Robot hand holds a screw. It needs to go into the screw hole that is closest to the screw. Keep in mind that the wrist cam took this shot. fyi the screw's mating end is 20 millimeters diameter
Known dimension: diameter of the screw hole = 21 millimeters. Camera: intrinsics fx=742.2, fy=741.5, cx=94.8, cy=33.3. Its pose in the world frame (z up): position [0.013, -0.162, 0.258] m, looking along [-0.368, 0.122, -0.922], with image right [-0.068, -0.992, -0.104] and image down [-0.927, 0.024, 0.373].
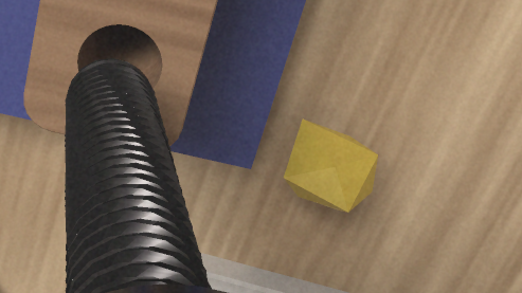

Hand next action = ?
Swing the screw's rear end 7 degrees to the left and 5 degrees further from the camera, pivoting on its tip. Move the screw 0.8 mm to the right. Then guide it straight in.
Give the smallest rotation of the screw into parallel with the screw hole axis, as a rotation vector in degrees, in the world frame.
[-8, -3, 0]
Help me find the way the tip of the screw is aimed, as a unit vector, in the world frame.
[-0.06, 0.14, -0.99]
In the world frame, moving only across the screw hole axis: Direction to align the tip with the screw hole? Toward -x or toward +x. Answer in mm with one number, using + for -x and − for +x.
0.4
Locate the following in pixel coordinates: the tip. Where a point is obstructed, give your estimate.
(109, 98)
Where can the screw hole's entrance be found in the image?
(119, 64)
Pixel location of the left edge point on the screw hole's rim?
(77, 56)
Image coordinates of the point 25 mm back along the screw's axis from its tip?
(117, 150)
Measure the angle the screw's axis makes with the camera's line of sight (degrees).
23
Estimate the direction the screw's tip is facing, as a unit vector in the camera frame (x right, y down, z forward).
[-0.04, -0.31, 0.95]
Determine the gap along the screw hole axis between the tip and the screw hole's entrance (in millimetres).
19.5
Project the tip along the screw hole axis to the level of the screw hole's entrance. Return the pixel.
(116, 62)
